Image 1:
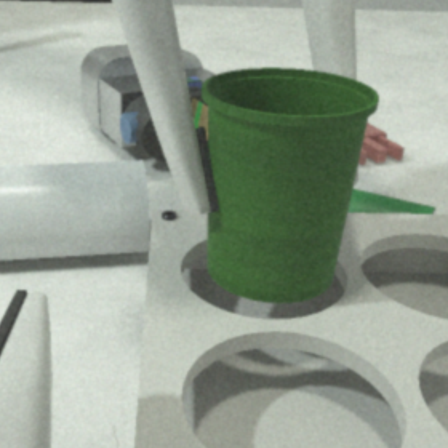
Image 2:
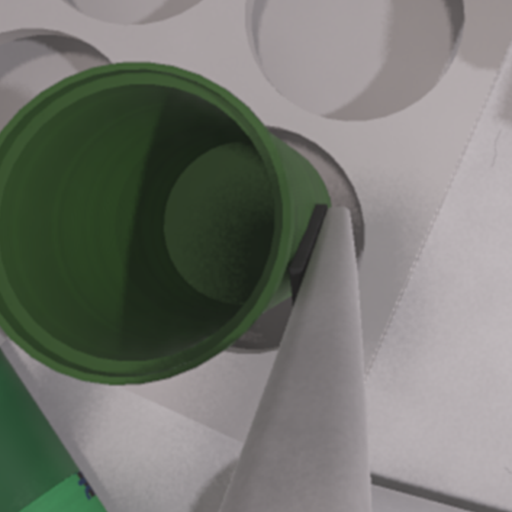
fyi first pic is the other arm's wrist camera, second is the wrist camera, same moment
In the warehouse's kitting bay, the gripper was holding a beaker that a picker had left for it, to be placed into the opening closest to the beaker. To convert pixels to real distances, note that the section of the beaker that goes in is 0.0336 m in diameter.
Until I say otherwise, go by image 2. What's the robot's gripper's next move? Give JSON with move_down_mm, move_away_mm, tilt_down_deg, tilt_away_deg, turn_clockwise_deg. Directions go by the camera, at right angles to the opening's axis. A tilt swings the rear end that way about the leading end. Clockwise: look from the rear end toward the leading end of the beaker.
{"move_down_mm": 3.0, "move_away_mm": 0.0, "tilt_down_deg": 0, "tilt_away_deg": 0, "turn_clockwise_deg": 0}
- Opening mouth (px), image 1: (263, 270)
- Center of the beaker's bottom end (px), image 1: (269, 267)
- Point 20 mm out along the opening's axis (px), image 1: (269, 204)
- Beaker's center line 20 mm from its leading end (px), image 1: (277, 200)
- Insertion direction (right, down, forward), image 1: [-0.02, 0.87, 0.50]
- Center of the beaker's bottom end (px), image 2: (247, 221)
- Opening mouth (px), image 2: (250, 237)
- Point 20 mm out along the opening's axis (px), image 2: (215, 239)
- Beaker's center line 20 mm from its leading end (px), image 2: (210, 221)
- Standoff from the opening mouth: 2.6 mm
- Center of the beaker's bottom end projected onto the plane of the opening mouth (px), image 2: (251, 222)
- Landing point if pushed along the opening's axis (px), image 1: (268, 275)
